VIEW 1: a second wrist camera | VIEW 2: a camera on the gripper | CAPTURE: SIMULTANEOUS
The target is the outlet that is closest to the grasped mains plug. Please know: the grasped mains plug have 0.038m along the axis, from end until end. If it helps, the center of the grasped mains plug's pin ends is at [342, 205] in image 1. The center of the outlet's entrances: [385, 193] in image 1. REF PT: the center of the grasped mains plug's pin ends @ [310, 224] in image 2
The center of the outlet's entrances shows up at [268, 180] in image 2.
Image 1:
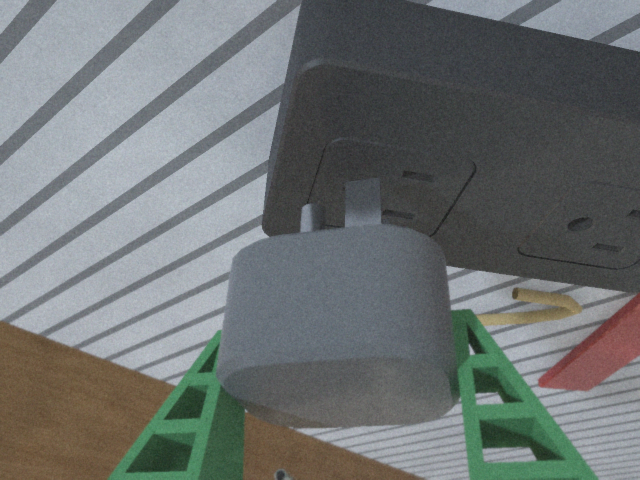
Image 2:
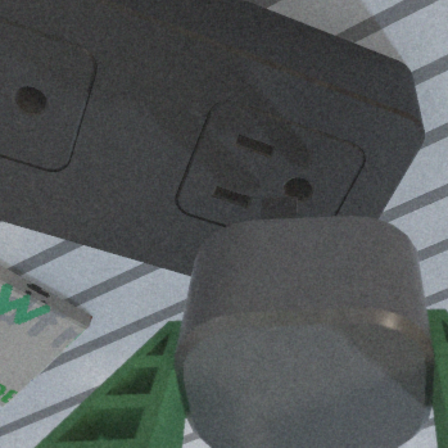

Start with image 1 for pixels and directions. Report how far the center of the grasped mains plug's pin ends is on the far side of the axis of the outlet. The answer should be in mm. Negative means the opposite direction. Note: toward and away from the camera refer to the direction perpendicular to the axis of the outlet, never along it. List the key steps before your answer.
Image 1: tip at [342, 205], outlet at [385, 193]
Image 2: tip at [310, 224], outlet at [268, 180]
Let g be the gap along the axis, d the offset away from image 1's camera, and s the offset to the right in image 1
s ≈ -8.5 mm
In image 1 it looks 1.8 mm out along the axis: 0.77 g + 0.63 d + 0.03 s = 1.8
In image 2 it looks 7.4 mm out along the axis: 0.59 g - 0.81 d = 7.4
Solving: g = 6.4 mm, d = -4.5 mm
=> -4.5
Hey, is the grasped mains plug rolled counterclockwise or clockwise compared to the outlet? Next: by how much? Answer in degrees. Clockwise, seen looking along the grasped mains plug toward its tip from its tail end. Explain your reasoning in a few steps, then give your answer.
Across its tip, its midline runs from [302, 210] to [384, 199]
Matched to the outlet, that would run from [301, 198] to [383, 211]
So it's rolled about 26° counterclockwise
=> counterclockwise, 26°
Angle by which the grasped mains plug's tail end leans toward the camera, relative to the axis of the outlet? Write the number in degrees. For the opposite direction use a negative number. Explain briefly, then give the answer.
If it were straight, the grasped mains plug would be seen about 52° from end-on
It's seen about 52° from end-on
Its tail end leans 52 - 52 = 0°
=> 0
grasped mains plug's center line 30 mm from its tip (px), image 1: [341, 348]
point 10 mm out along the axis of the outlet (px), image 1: [387, 233]
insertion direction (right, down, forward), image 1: [0.03, -0.82, 0.57]
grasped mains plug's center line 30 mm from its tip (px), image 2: [308, 350]
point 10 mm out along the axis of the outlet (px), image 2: [265, 213]
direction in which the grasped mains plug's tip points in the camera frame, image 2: [-0.03, -0.55, 0.84]
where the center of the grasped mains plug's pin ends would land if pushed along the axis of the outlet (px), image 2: [311, 203]
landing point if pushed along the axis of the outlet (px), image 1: [343, 180]
